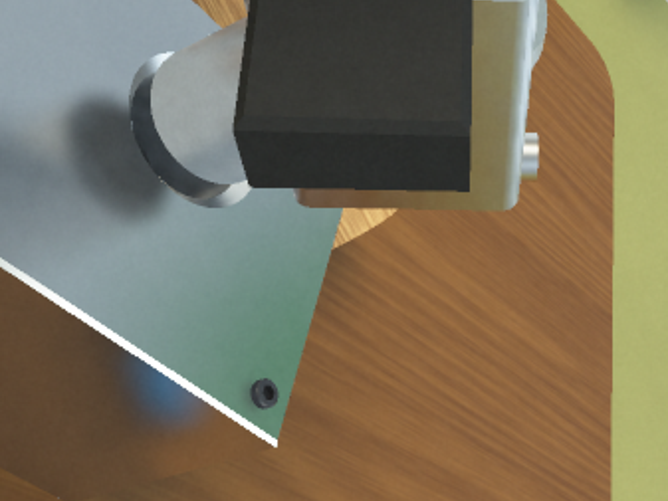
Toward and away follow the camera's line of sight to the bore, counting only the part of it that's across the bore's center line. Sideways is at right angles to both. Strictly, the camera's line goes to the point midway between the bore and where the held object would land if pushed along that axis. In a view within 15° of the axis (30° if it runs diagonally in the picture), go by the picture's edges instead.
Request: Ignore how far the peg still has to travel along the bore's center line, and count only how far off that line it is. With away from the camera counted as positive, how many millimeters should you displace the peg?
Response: 6.1 mm

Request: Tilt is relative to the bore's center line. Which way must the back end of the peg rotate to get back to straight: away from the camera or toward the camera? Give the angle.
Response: Away from the camera, 8°
